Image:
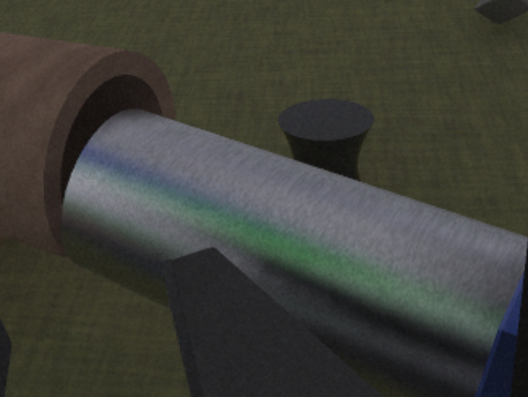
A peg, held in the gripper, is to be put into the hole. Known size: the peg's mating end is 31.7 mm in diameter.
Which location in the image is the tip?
(114, 189)
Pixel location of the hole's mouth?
(116, 159)
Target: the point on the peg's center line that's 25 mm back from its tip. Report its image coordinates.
(231, 236)
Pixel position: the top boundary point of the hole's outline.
(138, 77)
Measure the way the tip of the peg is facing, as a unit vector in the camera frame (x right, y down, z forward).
[-0.80, -0.31, 0.51]
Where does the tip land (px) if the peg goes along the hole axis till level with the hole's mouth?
(104, 186)
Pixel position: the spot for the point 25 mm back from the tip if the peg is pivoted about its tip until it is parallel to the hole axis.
(231, 221)
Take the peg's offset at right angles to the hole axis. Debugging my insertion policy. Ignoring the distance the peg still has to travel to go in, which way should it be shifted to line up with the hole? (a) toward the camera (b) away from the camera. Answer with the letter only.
b
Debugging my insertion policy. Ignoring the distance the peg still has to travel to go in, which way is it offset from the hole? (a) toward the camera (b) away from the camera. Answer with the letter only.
a
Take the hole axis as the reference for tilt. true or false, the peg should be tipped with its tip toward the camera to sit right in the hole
false
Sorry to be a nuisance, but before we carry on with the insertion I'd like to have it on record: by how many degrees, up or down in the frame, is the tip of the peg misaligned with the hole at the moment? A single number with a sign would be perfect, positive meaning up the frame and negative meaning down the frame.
+5.8°
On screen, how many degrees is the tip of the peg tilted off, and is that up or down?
5.8°, up
